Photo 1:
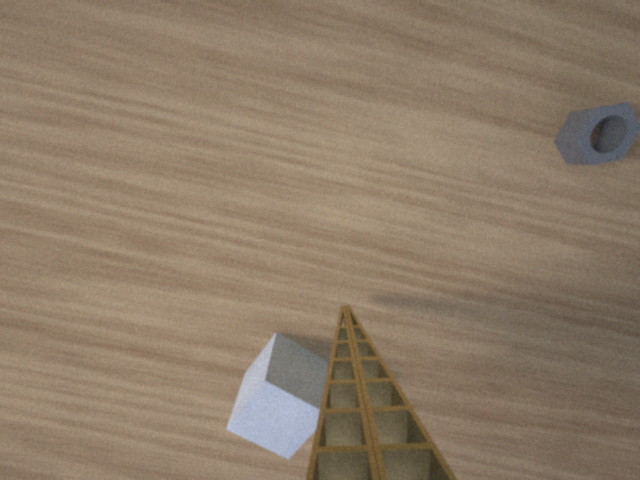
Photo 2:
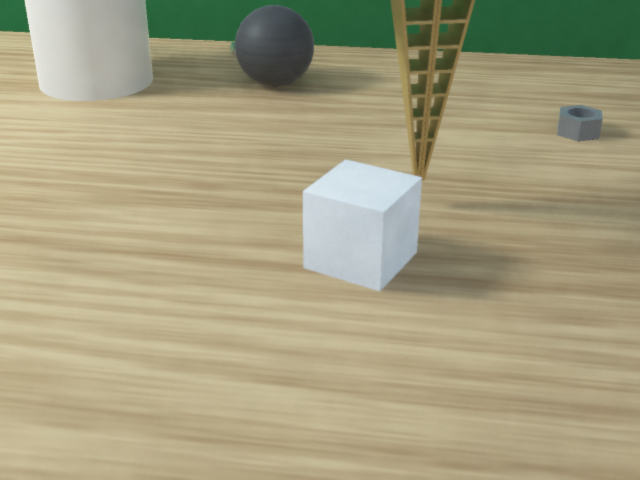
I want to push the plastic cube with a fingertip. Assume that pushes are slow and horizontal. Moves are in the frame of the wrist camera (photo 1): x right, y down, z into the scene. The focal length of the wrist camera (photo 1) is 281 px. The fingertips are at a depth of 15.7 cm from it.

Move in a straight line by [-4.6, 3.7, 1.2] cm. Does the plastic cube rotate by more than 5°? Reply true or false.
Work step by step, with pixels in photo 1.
The push goes from [345, 308] to [266, 366].
In photo 1, it goes mostly left.
The center of mass is at [282, 391]. Projected to the push's height, it's at [283, 385].
The push's line passes above the center of mass.
Pushing left, above the center of mass, turns it counterclockwise.
Answer: true

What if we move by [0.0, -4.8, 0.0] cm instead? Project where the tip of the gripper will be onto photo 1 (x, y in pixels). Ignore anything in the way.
[345, 221]

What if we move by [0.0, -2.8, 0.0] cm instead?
[345, 258]

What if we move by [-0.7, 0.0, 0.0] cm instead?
[331, 308]
